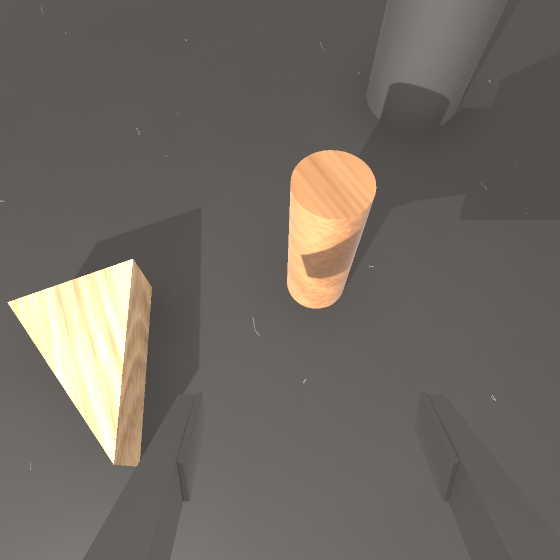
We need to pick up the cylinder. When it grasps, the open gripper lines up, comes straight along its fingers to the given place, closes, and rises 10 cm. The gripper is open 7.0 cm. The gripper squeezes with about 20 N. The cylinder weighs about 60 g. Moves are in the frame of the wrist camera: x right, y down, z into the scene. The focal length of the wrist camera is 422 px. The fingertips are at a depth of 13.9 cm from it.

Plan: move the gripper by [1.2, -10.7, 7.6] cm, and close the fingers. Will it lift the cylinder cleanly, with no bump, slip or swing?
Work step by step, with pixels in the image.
Open fingertips: [253, 153] and [391, 153]
Their height above the table: 7.5 cm
Way in: clear.
The fingers overlap it by 4.6 cm from their tips.
Width at the pads: 3.1 cm
Once gripped, the pads press on it head-on.
Weight: about 60 g
Center of mass: [322, 242]
The pads can hold that.
Answer: Yes.
